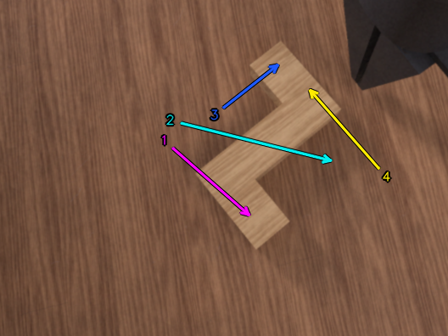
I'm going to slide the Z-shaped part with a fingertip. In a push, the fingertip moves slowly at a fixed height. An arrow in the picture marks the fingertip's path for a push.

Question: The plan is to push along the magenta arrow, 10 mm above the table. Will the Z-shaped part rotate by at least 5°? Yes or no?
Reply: Yes
